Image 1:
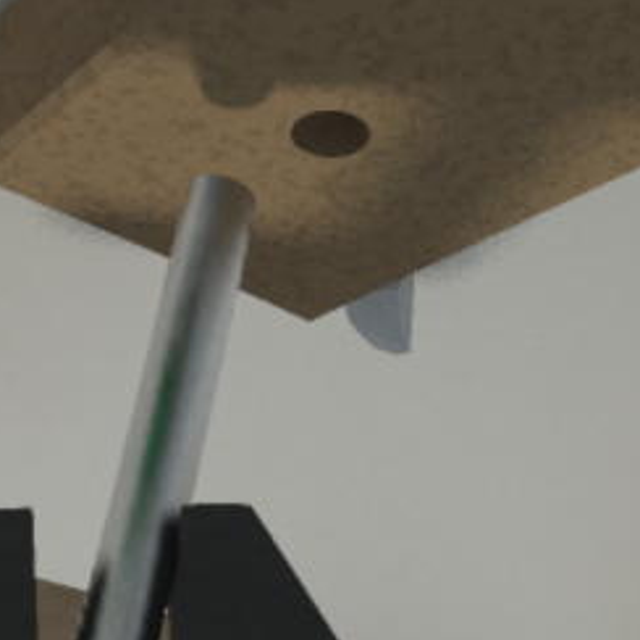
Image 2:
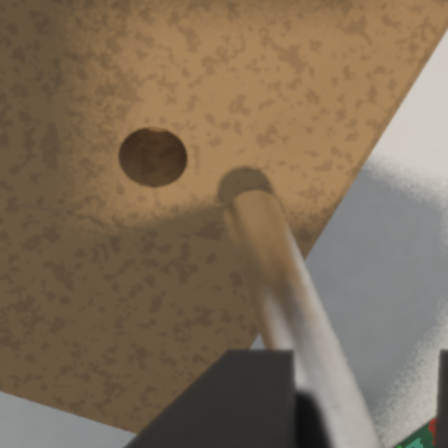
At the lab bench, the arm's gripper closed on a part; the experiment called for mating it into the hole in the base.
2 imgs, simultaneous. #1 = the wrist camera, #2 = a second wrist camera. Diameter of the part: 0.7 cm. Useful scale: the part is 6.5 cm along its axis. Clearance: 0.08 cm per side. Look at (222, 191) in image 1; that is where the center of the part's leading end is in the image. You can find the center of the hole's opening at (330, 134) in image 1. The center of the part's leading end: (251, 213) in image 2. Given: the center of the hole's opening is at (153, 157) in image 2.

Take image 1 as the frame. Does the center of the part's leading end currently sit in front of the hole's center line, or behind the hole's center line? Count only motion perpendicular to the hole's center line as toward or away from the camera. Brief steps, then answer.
Image 1: tip at (222, 191), hole at (330, 134)
Image 2: tip at (251, 213), hole at (153, 157)
Let g be the gap along the axis, d the offset away from image 1's camera, and s the offset to the right in image 1
s ≈ -11.1 mm
In image 1 it looks 5.6 mm out along the axis: 0.81 g + 0.59 d + 0.03 s = 5.6
In image 2 it looks 5.2 mm out along the axis: 0.45 g - 0.82 d + 0.35 s = 5.2
Solving: g = 11.0 mm, d = -5.0 mm
Answer: in front

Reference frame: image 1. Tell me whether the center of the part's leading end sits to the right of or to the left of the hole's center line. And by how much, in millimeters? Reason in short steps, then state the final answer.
Tip at (222, 191), hole at (330, 134)
Gap along the axis ≈ 11.0 mm
Pushed straight in, it lands at (224, 103)
Its miss has a component of 106.1 px to the left
Scale that way ≈ 9.58 px/mm
Offset = 106.1 / 9.58 = 11.1 mm
Answer: left, 11.1 mm

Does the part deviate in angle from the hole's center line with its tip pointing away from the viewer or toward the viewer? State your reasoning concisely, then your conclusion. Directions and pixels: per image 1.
If it were straight, the part would be seen about 57° from end-on
It's seen about 55° from end-on
Its tail end leans 57 - 55 = 2° toward the viewer, so its tip points away from the viewer
Answer: away

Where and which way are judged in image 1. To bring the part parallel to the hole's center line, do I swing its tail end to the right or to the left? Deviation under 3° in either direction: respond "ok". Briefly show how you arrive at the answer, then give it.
Tip at (222, 191)
30 mm back along its center line: (159, 467)
If it were straight, that would be at (209, 479)
The difference has a component of 49.8 px to the left
At about 11.3 px/mm, that's 49.8 / 11.3 = 4.4 mm
Its tail end leans asin(4.4 / 30) = 8° that way, so its tip points to the right
Answer: right

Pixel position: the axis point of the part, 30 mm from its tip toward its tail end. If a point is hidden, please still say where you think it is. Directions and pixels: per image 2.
(311, 371)

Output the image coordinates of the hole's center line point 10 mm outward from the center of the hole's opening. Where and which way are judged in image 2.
(148, 195)

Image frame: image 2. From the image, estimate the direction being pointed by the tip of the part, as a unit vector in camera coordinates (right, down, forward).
[-0.29, -0.49, 0.82]

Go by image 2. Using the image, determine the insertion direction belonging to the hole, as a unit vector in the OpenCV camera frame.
[-0.14, -0.49, 0.86]

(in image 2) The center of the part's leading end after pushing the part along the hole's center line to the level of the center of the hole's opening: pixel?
(248, 171)
